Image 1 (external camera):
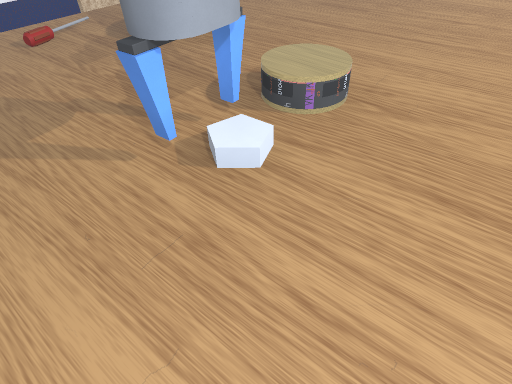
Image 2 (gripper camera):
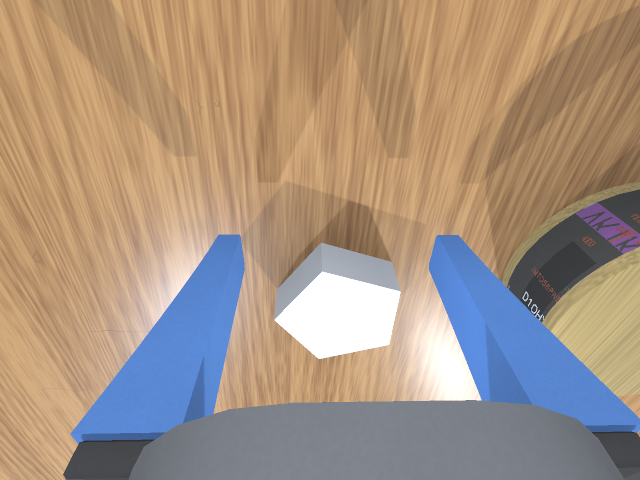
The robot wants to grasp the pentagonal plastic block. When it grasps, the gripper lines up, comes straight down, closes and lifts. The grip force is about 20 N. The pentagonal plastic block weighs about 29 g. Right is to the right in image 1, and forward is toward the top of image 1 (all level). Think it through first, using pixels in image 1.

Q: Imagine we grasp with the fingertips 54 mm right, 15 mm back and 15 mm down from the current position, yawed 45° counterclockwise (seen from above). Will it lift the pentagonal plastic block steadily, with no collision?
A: Open fingertips: (263, 121) and (276, 165)
Their height above the table: 5 mm
Way in: clear.
The fingers overlap it by 13 mm from their tips.
They only catch its edge, so the first finger pushes it aside.
Answer: No
